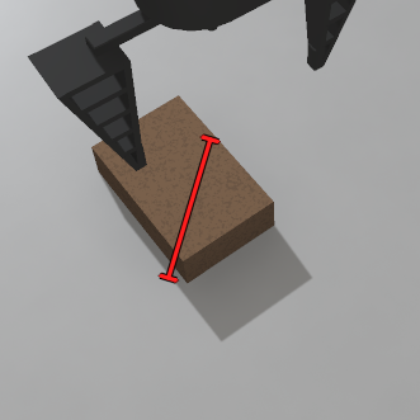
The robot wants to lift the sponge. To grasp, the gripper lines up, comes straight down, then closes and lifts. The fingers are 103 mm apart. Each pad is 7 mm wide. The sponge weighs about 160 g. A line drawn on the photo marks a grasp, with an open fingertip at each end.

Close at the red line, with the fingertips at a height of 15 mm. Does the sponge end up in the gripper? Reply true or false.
false
